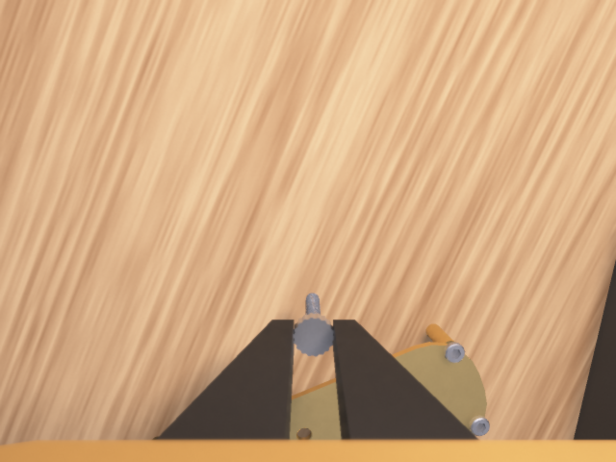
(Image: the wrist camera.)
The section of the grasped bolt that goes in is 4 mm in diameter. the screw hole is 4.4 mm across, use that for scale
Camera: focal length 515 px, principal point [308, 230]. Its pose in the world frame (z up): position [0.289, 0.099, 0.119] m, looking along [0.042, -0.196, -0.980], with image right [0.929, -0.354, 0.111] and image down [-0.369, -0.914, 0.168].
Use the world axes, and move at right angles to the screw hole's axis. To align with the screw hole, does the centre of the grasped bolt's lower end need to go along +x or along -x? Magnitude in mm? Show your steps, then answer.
Move right ≈ -12.4 mm, along [0.99, -0.13, 0.00]
Move farther from the camera ≈ 41.7 mm, along [-0.13, -0.99, 0.00]
x: -12.4 × 0.99 + 41.7 × -0.13 = -17.7 mm
Final answer: -x, 17.7 mm

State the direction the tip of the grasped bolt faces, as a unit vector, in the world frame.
[0.11, -0.03, -0.99]

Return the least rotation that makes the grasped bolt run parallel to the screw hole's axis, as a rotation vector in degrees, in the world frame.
[2, 6, 0]

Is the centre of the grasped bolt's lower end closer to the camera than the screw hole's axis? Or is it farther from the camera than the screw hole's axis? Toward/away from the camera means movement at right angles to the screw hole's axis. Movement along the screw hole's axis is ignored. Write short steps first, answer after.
Tip at [312, 299], screw hole at [304, 435]
Gap along the axis ≈ 1.6 mm
Pushed straight in, it lands at [311, 297]
Its miss has a component of 131.0 px closer to the camera
Scale that way ≈ 3.14 px/mm
Offset = 131.0 / 3.14 = 41.7 mm
Final answer: closer

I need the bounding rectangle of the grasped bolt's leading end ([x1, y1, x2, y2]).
[305, 292, 319, 305]

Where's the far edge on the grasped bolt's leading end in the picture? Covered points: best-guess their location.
[314, 305]

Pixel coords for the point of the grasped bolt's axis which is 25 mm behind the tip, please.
[313, 331]

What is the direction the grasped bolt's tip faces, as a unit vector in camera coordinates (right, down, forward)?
[0.00, -0.18, 0.98]

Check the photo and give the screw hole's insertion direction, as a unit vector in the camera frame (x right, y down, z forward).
[-0.11, -0.17, 0.98]
